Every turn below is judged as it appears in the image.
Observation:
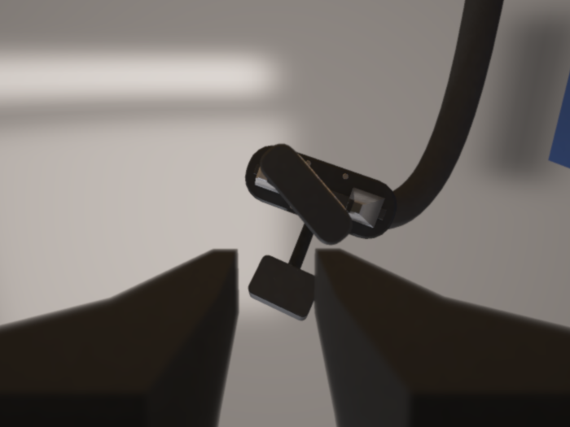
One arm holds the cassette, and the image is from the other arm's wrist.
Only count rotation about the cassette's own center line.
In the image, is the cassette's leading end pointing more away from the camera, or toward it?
Toward

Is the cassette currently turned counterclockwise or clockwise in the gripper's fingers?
Clockwise
